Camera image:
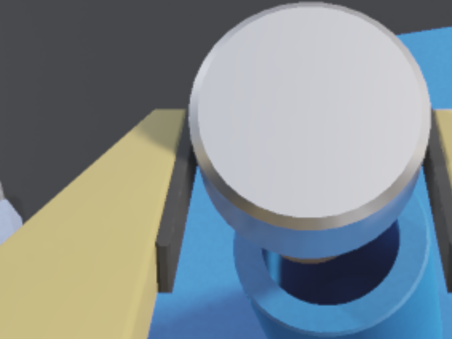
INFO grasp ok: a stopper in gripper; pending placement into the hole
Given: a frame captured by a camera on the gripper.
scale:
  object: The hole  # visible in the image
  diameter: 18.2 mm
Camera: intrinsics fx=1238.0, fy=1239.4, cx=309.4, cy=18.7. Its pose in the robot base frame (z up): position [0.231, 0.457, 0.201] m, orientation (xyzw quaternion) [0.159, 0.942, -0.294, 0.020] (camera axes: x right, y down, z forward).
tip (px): (309, 207)
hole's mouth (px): (330, 238)
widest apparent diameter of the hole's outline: 140 px
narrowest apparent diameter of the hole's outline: 129 px
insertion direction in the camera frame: [0.13, 0.55, 0.83]
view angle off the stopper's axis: 16°
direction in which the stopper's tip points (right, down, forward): [0.00, 0.41, 0.91]
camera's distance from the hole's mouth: 16.3 cm
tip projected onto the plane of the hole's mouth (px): (314, 222)
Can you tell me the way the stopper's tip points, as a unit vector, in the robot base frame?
[0.08, -0.19, -0.98]
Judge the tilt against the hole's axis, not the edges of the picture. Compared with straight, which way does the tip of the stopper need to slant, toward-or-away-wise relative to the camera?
Toward the camera
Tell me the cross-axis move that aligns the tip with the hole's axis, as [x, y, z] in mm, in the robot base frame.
[-1.3, 2.9, 0.0]
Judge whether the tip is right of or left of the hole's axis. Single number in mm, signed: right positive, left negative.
-1
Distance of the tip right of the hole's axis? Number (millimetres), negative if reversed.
-1
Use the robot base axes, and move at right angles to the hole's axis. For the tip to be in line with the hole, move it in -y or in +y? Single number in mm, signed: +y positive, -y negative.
+3
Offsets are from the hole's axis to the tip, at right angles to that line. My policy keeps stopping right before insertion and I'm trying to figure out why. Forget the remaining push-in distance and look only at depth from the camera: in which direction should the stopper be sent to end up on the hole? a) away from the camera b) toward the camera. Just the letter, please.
b
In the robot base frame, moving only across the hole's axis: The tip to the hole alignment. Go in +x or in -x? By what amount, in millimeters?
1 mm -x
